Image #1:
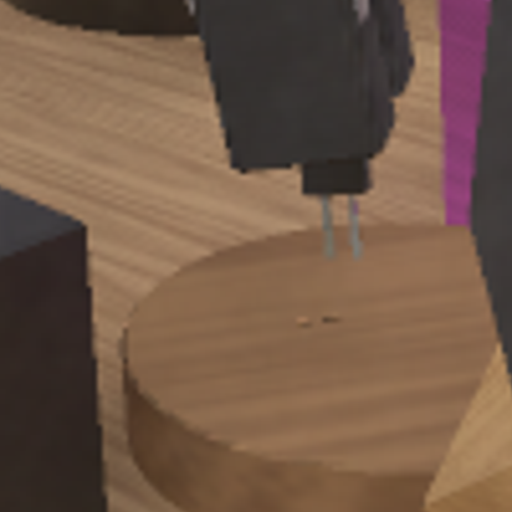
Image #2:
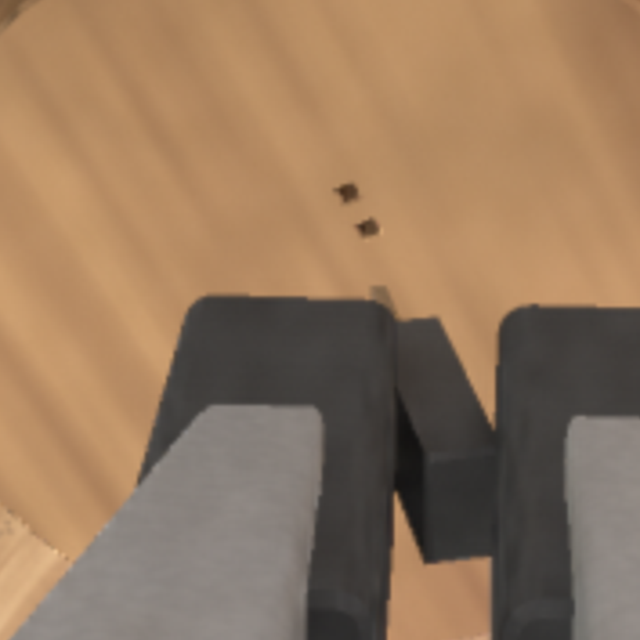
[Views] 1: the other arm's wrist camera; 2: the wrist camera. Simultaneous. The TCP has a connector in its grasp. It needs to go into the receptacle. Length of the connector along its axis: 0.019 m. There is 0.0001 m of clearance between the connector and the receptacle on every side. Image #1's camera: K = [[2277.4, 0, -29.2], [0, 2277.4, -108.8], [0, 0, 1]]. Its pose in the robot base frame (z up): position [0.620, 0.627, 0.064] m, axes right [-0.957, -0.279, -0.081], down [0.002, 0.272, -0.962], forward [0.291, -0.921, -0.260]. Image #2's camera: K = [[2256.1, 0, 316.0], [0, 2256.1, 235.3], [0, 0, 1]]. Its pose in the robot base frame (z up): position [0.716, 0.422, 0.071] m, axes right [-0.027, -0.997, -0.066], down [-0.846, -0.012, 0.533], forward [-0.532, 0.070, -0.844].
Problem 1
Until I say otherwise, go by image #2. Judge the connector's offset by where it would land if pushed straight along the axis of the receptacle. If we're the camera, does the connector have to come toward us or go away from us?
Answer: toward us
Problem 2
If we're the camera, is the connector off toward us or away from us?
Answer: away from us
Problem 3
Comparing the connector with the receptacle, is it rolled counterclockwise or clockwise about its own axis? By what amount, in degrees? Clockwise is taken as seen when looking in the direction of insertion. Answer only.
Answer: Clockwise, 26.4°
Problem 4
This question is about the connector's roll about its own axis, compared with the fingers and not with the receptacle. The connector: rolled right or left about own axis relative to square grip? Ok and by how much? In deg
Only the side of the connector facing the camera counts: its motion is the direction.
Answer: Left, 0.7°
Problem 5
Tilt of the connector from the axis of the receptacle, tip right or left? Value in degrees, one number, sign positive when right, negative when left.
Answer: -13.7
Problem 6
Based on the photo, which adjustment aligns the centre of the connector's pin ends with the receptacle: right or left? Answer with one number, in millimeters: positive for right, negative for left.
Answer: -2
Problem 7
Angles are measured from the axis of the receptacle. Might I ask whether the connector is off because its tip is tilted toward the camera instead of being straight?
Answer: No
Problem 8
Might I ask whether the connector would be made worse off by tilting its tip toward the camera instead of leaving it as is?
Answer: No
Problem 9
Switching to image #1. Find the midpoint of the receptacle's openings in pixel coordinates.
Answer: [318, 321]
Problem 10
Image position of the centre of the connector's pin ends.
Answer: [344, 257]
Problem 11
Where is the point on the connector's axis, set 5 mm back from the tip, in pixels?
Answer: [339, 204]
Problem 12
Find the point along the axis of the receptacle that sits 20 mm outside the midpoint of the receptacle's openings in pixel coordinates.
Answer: [309, 124]
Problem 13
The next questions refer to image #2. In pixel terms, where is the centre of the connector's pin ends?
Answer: [378, 312]
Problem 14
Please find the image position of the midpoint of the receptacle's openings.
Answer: [358, 211]
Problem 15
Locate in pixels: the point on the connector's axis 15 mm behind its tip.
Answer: [442, 461]
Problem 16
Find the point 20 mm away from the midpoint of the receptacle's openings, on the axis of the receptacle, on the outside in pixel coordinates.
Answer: [337, 432]
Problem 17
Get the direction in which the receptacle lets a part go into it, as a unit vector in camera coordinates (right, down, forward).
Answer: [0.07, -0.53, 0.84]
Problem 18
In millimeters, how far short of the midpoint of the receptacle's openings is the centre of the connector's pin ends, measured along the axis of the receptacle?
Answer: 6 mm
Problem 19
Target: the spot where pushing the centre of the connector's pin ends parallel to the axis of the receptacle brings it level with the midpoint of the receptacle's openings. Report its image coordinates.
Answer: [383, 251]
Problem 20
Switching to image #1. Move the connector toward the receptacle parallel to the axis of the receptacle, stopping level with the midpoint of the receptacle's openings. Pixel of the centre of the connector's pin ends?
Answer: [346, 316]
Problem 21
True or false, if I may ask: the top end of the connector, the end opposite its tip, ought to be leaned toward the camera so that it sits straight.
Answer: True
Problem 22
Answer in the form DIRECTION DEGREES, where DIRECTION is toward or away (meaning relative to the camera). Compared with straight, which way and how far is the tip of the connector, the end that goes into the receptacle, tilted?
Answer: toward 14.9
